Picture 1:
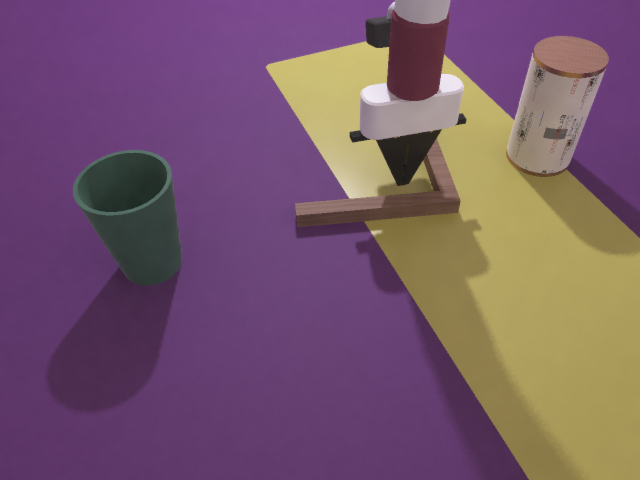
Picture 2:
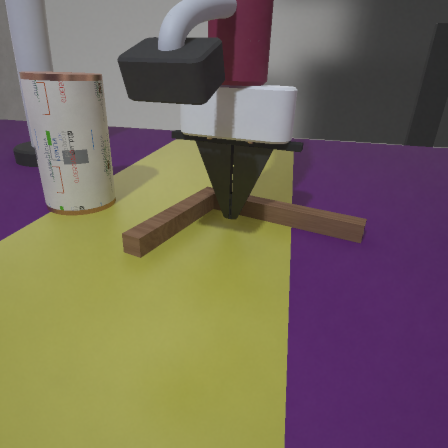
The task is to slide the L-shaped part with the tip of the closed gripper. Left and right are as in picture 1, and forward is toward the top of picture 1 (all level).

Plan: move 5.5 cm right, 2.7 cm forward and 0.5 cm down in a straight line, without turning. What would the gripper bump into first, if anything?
The L-shaped part
